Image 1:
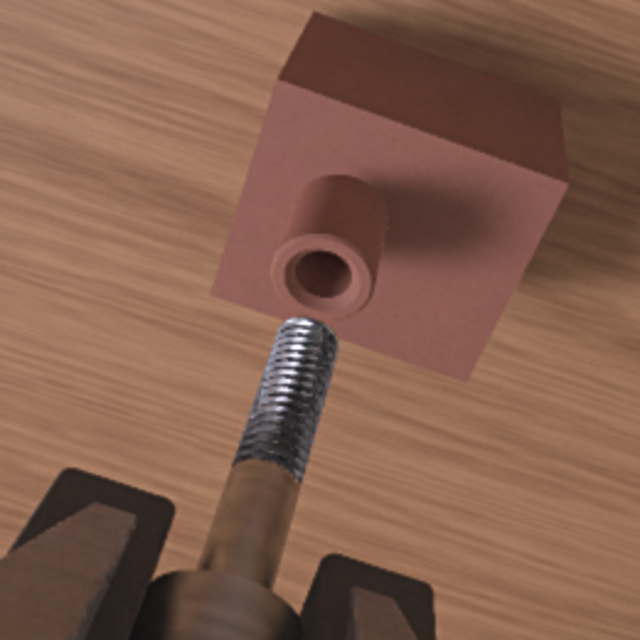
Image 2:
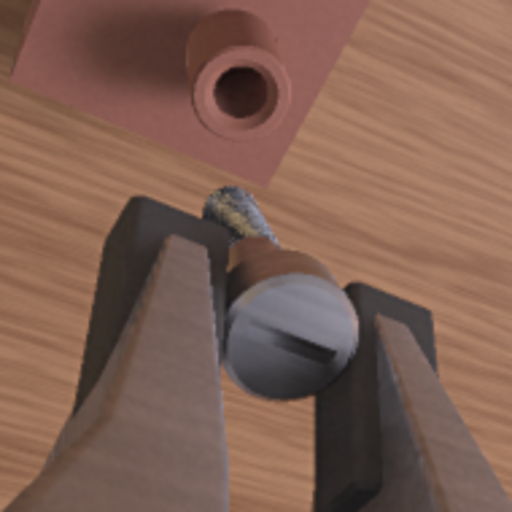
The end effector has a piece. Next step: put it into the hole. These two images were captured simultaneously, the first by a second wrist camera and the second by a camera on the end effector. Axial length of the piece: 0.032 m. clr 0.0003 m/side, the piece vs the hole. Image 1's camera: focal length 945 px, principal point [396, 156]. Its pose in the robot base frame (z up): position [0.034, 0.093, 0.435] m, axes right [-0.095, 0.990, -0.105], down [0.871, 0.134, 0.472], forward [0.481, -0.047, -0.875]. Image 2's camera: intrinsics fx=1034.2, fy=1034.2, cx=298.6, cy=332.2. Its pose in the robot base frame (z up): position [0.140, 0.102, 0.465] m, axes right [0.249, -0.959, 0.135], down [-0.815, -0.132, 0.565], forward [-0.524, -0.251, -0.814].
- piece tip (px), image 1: [309, 337]
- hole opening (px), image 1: [322, 280]
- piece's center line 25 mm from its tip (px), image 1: [228, 600]
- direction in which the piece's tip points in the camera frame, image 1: [0.16, -0.60, 0.78]
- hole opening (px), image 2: [241, 95]
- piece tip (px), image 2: [229, 211]
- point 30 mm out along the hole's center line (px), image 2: [270, 217]
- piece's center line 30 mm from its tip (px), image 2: [286, 333]
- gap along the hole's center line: 17 mm
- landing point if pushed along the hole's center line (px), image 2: [217, 143]
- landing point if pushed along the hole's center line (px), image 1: [339, 234]
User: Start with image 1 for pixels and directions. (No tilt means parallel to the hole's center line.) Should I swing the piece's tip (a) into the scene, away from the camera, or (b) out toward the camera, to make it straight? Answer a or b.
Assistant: a
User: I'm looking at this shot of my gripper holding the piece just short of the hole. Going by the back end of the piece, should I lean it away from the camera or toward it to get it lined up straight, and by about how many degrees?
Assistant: Toward the camera, 10°
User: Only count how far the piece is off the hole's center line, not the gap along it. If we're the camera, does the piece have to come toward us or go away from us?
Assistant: away from us
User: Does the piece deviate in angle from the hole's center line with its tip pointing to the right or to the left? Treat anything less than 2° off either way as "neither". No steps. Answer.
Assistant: neither
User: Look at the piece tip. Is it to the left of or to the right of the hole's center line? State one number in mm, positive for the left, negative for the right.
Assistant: 0
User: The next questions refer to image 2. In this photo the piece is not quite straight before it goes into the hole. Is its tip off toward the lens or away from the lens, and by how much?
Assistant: Away from the lens, 8°
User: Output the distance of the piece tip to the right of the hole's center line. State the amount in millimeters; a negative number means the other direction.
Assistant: -4
